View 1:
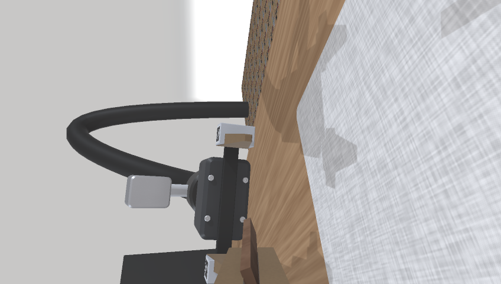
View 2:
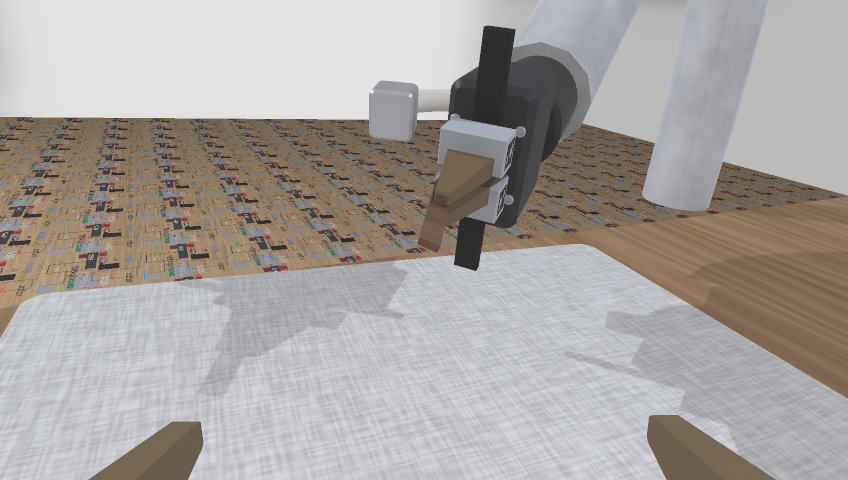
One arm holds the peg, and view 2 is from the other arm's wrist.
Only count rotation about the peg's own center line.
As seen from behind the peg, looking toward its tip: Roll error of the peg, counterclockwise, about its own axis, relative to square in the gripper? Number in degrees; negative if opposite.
+19

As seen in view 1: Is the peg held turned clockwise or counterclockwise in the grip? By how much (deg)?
19° counterclockwise

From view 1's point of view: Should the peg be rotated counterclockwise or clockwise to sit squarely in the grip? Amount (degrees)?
19° clockwise

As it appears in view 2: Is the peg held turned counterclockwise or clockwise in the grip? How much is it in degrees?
19° clockwise
